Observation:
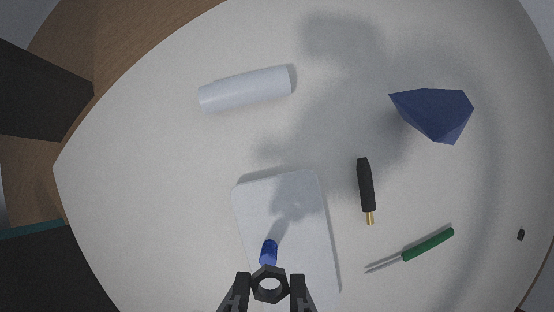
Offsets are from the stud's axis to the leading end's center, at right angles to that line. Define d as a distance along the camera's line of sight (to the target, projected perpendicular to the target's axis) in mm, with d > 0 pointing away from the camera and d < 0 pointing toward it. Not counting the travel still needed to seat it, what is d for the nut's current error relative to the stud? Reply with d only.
1.9
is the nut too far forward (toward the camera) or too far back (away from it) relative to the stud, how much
too far back, 1.9 mm
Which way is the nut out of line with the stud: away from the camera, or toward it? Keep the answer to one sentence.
It is out of line away from the camera.
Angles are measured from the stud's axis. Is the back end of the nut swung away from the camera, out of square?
No
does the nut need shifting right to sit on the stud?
no
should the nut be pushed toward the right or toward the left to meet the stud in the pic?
toward the left
